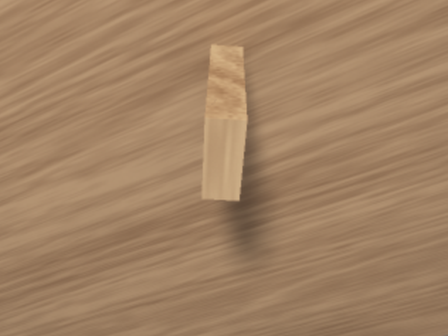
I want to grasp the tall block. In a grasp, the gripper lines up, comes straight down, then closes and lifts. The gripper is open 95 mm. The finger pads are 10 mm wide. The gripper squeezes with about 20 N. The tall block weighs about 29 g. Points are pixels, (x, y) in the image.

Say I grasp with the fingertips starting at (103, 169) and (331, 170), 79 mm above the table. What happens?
It's held firmly, and lifts cleanly.
